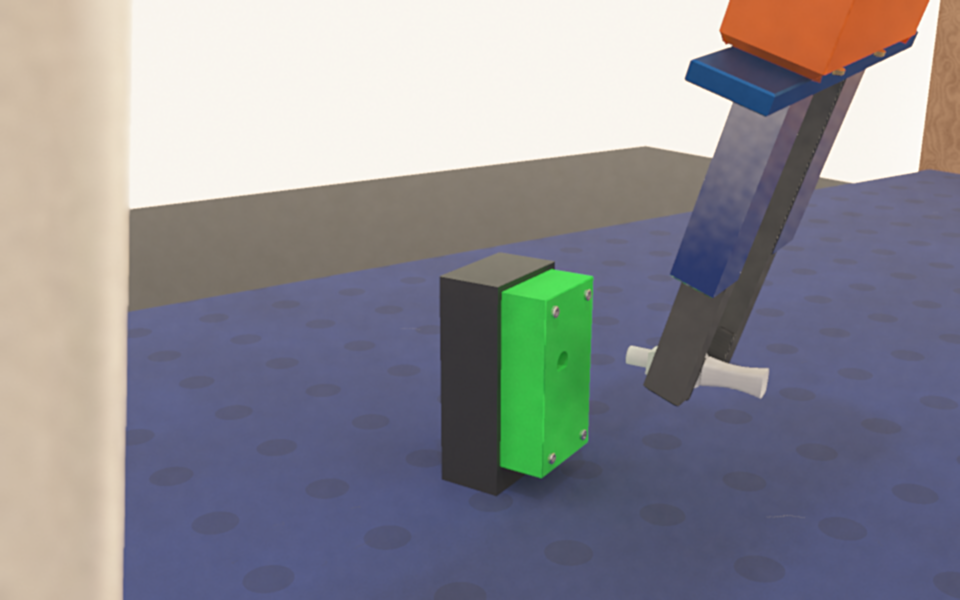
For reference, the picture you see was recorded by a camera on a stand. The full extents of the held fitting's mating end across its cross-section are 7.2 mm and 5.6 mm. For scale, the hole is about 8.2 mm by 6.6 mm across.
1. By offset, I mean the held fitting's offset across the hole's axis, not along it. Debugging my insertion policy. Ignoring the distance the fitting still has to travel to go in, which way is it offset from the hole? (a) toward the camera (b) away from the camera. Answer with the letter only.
b
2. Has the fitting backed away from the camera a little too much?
Yes
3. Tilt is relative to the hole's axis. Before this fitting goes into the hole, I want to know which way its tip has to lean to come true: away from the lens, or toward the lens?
Away from the lens
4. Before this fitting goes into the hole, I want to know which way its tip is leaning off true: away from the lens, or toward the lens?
Toward the lens
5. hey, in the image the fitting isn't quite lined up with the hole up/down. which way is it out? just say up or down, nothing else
up
